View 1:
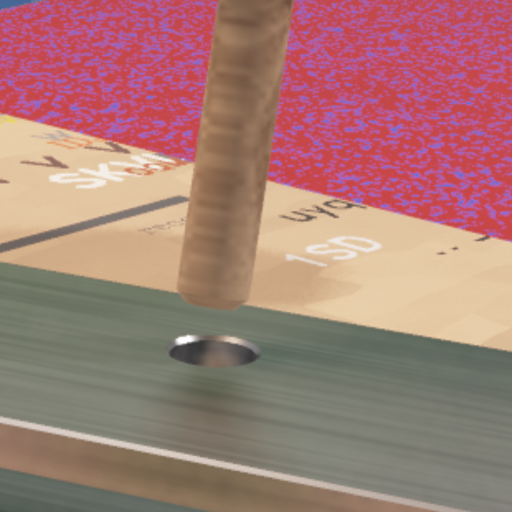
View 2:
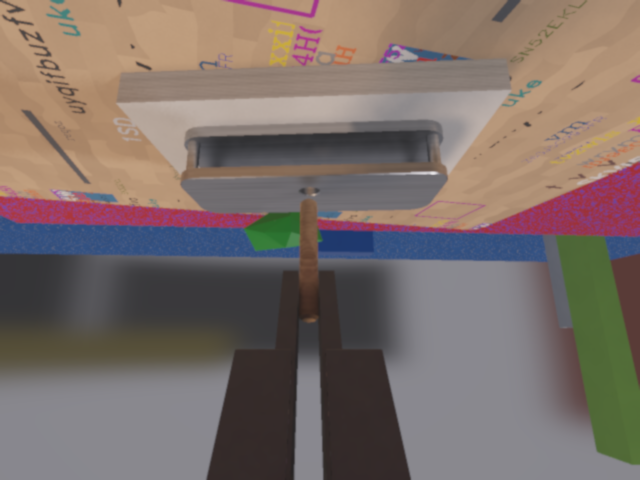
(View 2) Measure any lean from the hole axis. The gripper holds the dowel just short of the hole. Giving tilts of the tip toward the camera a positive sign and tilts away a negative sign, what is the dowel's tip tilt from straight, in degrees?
-14°
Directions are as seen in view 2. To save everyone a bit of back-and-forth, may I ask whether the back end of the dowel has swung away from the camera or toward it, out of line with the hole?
Toward
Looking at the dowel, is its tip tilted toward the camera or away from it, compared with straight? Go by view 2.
away
